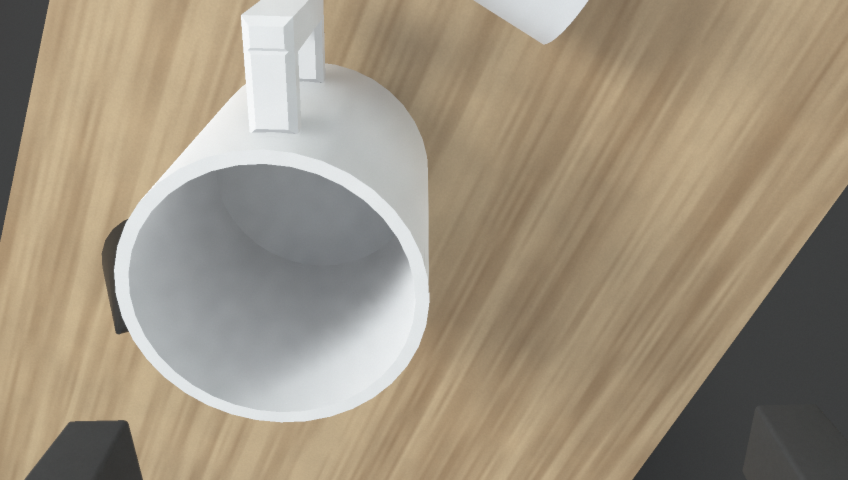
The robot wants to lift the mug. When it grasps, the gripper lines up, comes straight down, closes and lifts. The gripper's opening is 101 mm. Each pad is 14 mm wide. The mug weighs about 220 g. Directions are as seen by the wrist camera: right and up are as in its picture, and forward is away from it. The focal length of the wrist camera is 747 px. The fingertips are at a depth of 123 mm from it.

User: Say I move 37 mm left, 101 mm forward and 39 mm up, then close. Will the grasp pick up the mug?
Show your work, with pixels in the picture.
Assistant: Open fingertips: [140, 227] and [476, 218]
Their height above the table: 49 mm
Way in: clear.
The fingers overlap it by 40 mm from their tips.
Width at the pads: 78 mm
Once gripped, the pads press on it head-on.
Weight: about 220 g
Center of mass: [302, 197], 4 mm horizontally from the middle of where it's gripped
The pads can hold that.
Answer: Yes.

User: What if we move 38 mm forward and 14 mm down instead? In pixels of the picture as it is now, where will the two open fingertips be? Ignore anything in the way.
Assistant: [203, 466] and [671, 455]

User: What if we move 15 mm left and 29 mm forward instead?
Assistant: [116, 413] and [611, 402]

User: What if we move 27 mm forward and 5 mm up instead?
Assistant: [188, 392] and [689, 380]

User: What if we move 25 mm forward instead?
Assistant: [184, 418] and [694, 406]

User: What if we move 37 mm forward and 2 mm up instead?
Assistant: [203, 397] and [672, 386]
